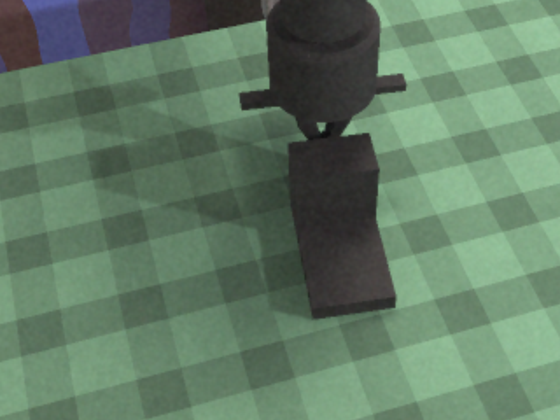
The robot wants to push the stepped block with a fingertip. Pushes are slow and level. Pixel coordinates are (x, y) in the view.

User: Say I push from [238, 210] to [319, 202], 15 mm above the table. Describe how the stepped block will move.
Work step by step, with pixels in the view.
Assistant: In the view, it goes mostly right.
The center of mass is at [336, 210]. Projected to the push's height, it's at [336, 216].
The push's line passes above the center of mass.
Pushing right, above the center of mass, turns it clockwise.
Answer: It slides, and turns clockwise by about 20° (seen from above).
